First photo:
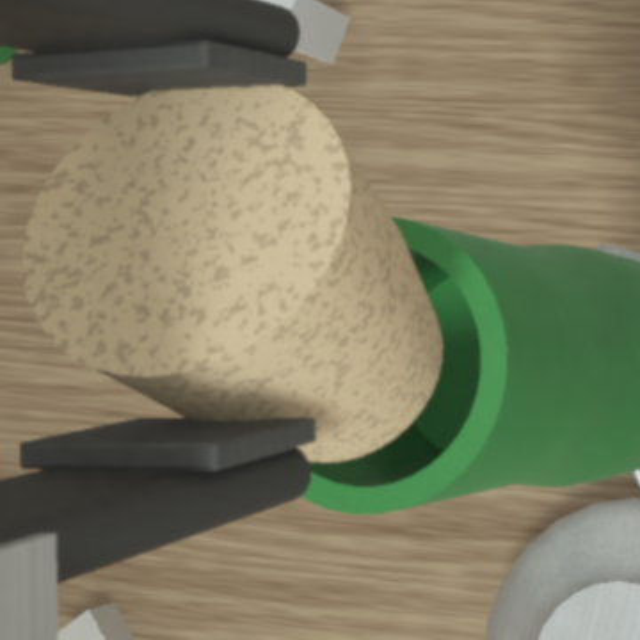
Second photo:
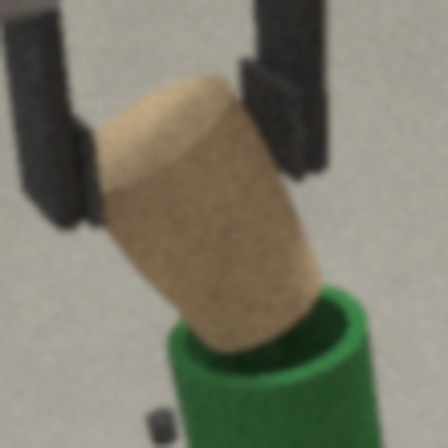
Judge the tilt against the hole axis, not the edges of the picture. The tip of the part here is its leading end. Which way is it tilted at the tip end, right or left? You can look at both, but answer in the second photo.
right

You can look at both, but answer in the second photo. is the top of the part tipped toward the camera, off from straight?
yes

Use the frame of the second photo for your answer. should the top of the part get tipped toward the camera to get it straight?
no
